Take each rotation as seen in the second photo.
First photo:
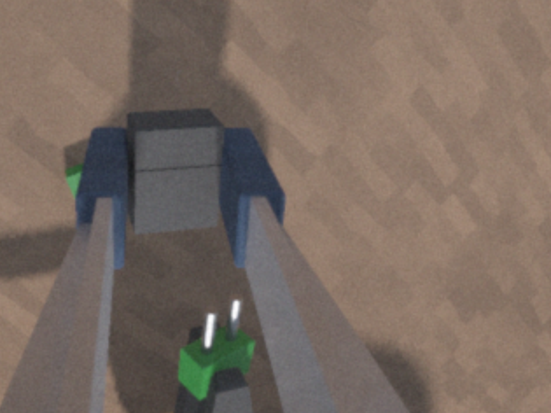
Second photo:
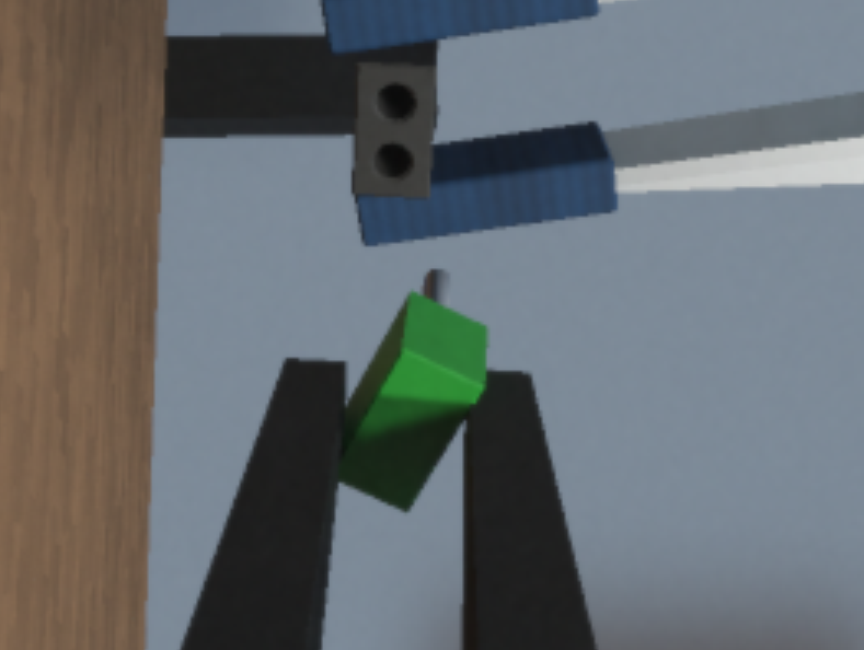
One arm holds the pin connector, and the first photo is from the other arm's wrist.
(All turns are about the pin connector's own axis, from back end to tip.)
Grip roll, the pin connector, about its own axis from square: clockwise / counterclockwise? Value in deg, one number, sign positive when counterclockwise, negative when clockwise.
-23
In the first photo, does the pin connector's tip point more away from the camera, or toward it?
toward
